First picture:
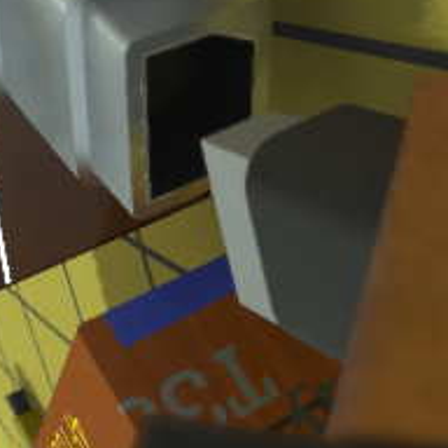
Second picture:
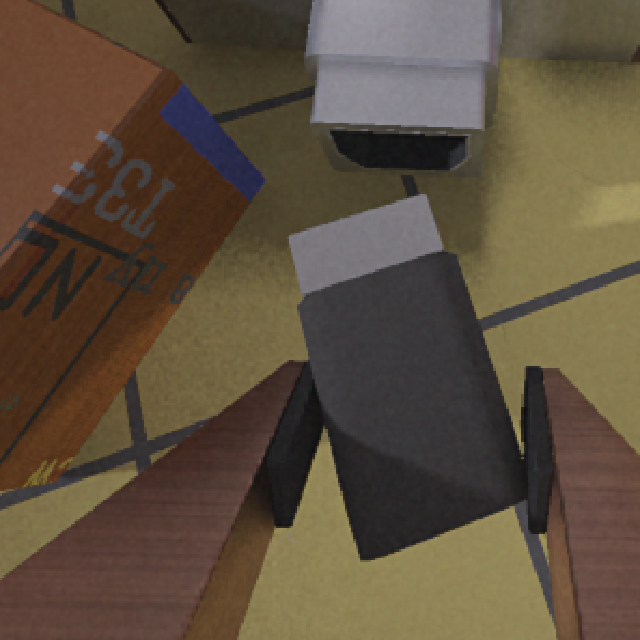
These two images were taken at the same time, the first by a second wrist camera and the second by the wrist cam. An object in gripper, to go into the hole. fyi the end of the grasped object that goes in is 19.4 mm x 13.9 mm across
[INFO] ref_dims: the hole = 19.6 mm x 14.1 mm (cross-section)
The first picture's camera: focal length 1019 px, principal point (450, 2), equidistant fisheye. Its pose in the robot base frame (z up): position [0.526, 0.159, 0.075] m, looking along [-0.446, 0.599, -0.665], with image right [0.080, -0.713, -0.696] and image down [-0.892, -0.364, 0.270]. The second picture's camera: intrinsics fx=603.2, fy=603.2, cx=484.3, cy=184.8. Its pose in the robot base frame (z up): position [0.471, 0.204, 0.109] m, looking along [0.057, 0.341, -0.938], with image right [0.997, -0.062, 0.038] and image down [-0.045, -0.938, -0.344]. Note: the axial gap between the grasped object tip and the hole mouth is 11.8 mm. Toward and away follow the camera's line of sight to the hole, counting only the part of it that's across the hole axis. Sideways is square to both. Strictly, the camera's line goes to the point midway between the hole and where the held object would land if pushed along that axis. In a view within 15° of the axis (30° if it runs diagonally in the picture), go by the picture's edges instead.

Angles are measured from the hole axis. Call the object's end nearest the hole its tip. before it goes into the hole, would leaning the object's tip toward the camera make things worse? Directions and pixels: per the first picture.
no
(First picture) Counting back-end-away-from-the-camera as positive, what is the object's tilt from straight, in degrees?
-16.7 degrees
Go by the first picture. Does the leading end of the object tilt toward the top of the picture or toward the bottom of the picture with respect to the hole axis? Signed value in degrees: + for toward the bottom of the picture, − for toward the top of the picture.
12.2
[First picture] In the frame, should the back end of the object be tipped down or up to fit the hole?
down
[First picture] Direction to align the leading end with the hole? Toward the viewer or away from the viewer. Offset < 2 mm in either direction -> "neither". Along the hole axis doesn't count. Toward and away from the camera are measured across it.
Toward
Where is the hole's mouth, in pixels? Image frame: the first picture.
(201, 111)
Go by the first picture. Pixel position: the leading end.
(271, 198)
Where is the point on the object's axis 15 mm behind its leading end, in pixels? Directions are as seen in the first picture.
(361, 237)
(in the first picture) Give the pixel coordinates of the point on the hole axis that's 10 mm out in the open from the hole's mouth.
(254, 159)
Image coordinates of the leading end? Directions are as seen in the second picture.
(365, 227)
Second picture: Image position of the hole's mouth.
(402, 152)
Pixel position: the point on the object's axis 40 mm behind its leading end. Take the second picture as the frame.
(447, 514)
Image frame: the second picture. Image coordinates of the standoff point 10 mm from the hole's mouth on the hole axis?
(397, 214)
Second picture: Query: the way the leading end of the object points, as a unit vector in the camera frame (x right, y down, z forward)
[-0.32, -0.90, 0.31]
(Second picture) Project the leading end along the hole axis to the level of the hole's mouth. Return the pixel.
(372, 154)
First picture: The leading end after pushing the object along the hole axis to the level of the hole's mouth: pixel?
(209, 140)
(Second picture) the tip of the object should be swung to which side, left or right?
right
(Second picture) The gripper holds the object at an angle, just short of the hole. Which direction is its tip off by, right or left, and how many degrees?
Left, 20.4 degrees
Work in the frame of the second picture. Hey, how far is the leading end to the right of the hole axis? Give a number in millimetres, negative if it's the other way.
-5
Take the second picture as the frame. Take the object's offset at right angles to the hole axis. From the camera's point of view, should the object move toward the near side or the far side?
Toward the near side.
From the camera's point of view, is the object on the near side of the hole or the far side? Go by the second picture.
The far side.
